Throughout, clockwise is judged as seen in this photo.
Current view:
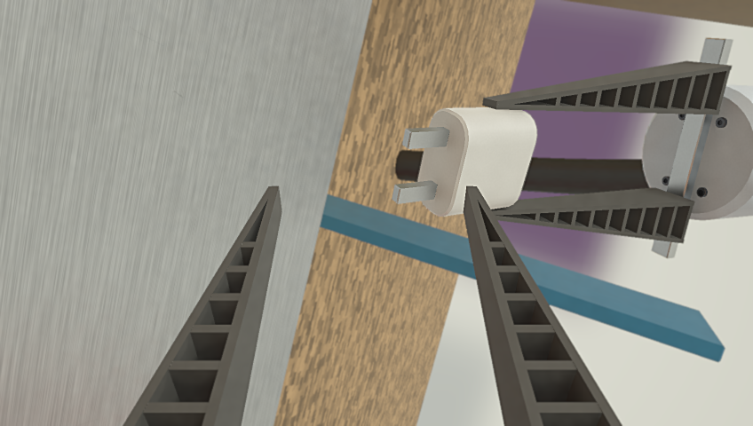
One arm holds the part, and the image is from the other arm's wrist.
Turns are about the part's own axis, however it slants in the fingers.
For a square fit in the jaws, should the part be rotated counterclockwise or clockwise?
counterclockwise

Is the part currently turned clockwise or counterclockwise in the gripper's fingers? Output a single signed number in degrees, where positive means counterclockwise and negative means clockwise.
-9.0
